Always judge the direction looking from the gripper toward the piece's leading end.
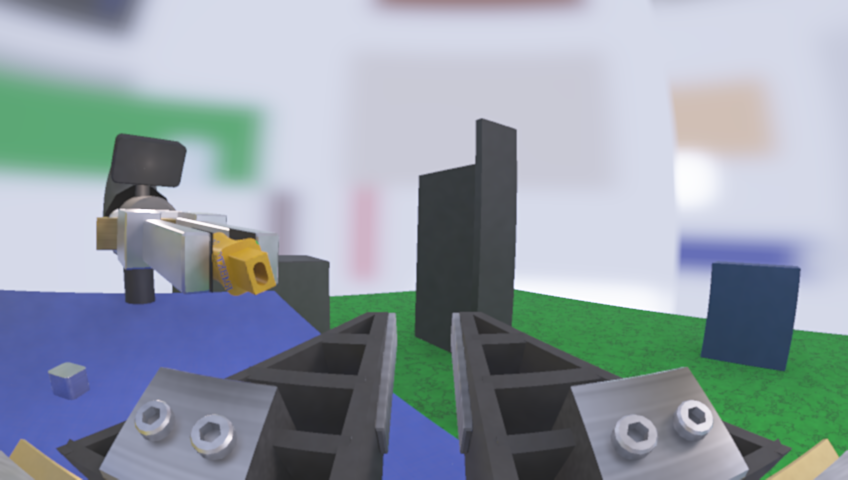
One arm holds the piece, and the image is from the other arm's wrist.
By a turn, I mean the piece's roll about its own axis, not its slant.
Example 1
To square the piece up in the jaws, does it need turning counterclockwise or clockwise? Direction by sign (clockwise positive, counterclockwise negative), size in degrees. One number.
-19
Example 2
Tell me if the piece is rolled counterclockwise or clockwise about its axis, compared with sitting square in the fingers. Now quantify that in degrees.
19° clockwise
